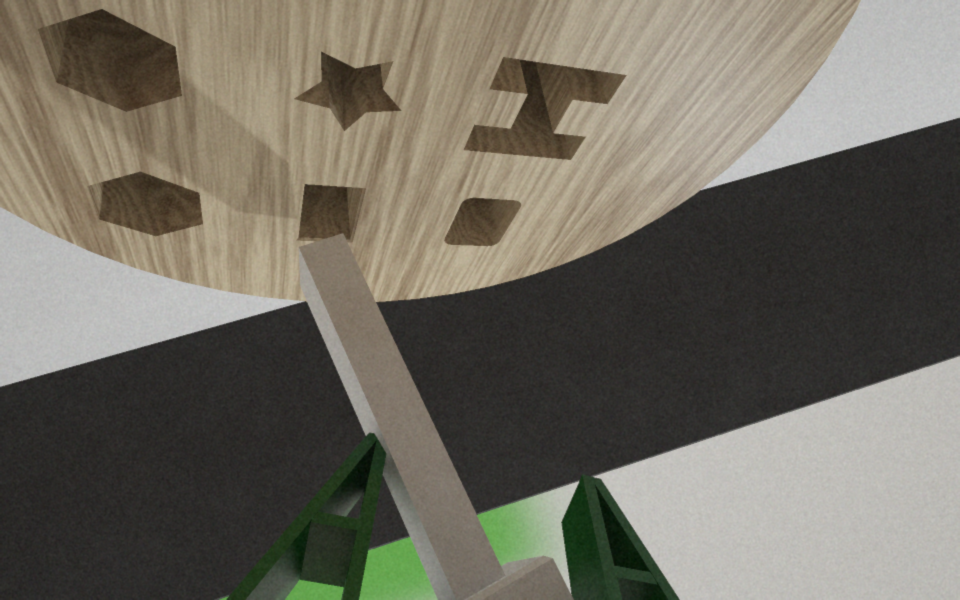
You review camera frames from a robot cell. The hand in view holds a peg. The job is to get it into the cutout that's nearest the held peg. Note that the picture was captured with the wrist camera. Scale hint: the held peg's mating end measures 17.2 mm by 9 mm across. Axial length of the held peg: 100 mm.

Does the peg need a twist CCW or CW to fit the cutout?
It needs a 5.1° twist CW.
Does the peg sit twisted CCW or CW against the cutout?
It sits twisted 5.1° CCW.
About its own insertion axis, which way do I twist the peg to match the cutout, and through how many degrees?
Clockwise, through 5.1 degrees.
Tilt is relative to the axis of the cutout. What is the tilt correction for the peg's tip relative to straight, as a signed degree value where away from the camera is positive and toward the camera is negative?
+3.2°
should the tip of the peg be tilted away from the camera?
yes
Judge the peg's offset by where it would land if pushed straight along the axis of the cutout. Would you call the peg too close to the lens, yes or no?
No
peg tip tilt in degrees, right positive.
-19.4
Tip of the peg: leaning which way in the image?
Left
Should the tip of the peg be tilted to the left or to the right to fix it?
The tip should be tilted to the right.
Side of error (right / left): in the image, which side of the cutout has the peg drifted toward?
Left
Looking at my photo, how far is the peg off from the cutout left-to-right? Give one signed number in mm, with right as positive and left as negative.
-2.1 mm
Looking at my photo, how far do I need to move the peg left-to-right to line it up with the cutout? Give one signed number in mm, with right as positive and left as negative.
+2.1 mm
